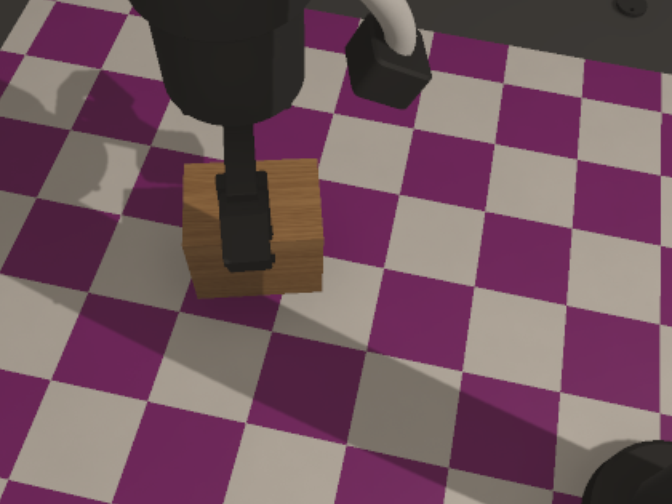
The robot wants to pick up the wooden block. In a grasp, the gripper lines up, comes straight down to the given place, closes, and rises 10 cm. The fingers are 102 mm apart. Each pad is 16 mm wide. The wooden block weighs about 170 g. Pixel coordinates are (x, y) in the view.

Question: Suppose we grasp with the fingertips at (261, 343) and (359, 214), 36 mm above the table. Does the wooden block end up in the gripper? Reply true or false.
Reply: false
